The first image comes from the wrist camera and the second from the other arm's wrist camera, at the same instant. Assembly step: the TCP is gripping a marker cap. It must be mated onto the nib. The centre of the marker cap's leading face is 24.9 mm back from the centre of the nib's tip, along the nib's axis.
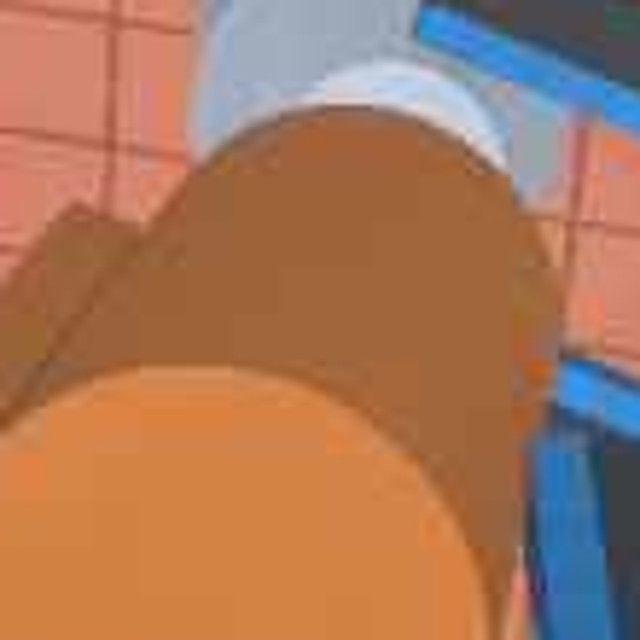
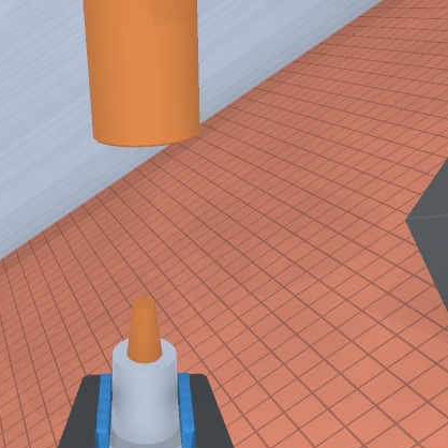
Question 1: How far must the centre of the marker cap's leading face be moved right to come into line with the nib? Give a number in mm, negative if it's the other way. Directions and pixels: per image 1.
3
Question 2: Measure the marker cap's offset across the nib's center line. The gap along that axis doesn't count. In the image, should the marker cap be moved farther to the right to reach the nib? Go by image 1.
Yes
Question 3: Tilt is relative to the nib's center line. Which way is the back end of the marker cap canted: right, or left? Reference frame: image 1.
It's canted left.
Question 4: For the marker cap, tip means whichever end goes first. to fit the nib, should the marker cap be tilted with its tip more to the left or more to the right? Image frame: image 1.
left
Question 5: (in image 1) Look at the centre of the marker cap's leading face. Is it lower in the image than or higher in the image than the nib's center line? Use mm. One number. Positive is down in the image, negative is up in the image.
-2
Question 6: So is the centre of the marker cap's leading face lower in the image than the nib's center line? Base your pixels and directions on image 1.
No
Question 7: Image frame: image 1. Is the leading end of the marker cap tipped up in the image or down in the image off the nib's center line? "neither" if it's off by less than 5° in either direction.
neither
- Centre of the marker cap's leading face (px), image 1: (347, 312)
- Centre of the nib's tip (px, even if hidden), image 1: (395, 218)
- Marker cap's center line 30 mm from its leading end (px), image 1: (246, 543)
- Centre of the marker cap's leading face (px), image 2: (146, 135)
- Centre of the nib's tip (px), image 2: (144, 302)
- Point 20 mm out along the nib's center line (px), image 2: (142, 177)
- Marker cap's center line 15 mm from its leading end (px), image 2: (140, 20)
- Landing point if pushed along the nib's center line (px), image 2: (147, 292)
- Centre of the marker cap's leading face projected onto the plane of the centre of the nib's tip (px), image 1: (332, 177)
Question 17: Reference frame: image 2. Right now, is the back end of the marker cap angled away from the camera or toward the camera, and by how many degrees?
Away from the camera, 6.3 degrees
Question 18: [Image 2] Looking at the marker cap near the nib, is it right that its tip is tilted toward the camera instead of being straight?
Yes
